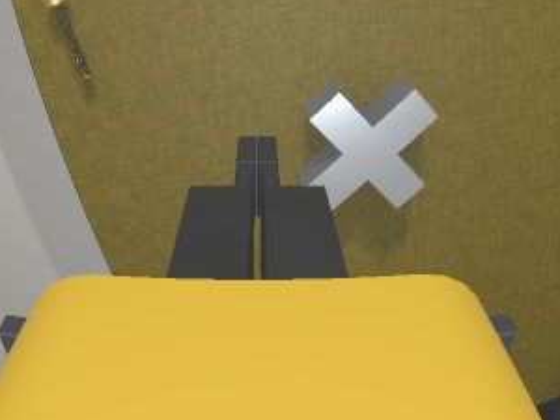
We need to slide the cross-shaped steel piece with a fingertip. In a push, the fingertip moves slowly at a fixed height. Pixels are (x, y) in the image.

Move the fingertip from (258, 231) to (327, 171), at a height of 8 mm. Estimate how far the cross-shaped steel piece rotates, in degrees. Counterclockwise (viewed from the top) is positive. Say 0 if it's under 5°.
0
